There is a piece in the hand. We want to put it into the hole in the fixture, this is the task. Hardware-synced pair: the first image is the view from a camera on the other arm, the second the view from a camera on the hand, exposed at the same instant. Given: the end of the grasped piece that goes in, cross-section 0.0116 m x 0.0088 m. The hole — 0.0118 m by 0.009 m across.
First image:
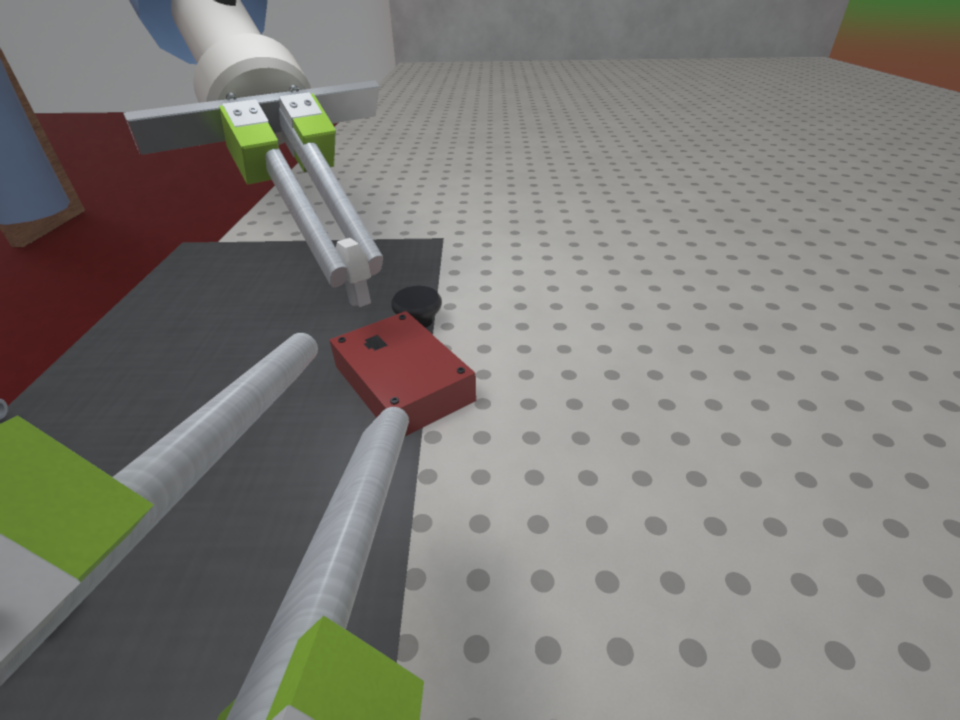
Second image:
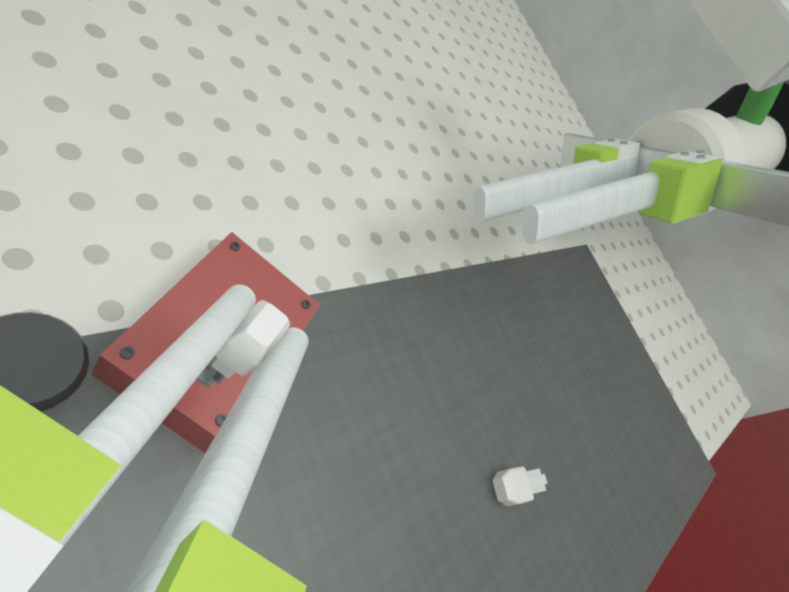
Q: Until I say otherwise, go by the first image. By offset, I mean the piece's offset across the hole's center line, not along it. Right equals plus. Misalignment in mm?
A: -4.0 mm
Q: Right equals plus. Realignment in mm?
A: 4.0 mm
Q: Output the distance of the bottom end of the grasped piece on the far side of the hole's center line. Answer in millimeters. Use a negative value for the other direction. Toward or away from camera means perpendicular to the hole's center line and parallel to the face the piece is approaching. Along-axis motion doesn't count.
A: 4.2
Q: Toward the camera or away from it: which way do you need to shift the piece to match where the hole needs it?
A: Toward
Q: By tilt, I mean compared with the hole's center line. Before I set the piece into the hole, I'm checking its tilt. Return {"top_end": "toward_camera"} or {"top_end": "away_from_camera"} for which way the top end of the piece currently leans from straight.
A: {"top_end": "away_from_camera"}
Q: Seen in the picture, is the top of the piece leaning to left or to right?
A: left
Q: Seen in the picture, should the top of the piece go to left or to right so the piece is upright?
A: right
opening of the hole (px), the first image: [376, 342]
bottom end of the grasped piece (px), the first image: [361, 301]
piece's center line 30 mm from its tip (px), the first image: [349, 248]
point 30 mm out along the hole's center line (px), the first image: [367, 296]
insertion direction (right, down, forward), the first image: [0.01, 0.79, 0.62]
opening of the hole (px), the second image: [209, 367]
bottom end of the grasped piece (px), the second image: [230, 358]
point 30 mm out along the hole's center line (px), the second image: [239, 337]
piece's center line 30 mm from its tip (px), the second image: [263, 328]
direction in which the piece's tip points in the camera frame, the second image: [-0.56, 0.38, 0.74]
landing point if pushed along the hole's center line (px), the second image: [206, 382]
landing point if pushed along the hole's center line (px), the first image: [368, 339]
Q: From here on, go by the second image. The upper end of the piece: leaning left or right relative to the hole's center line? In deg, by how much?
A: left, 2°
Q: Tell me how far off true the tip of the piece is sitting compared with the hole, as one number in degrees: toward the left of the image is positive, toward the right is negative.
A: -2°
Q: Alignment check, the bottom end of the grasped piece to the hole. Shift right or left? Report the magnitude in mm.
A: right, 0.2 mm
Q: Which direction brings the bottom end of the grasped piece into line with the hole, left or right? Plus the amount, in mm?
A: right, 0.2 mm
